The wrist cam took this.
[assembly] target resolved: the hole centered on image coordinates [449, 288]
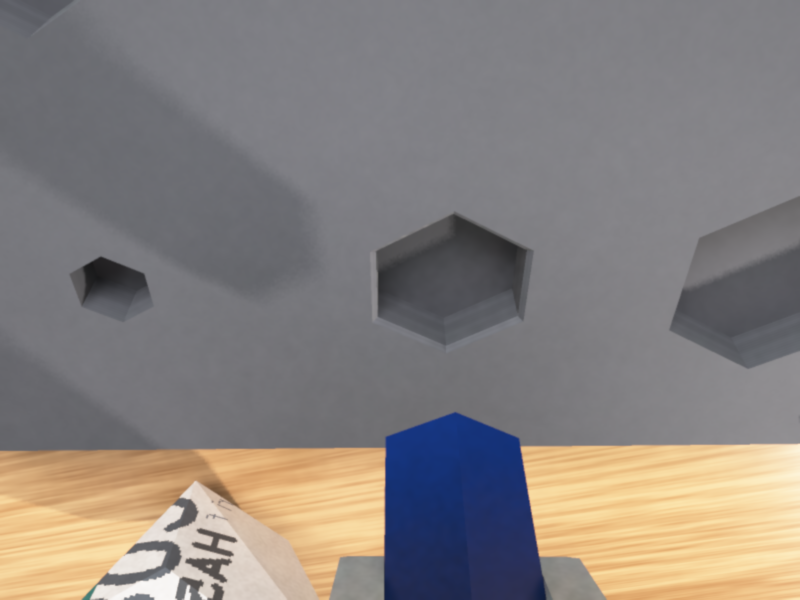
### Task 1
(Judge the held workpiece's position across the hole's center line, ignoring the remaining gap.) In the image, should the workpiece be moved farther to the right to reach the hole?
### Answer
Yes

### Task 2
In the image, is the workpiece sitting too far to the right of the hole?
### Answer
No

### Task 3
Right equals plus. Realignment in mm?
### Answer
2 mm

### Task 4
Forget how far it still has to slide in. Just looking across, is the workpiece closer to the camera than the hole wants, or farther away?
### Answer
farther away
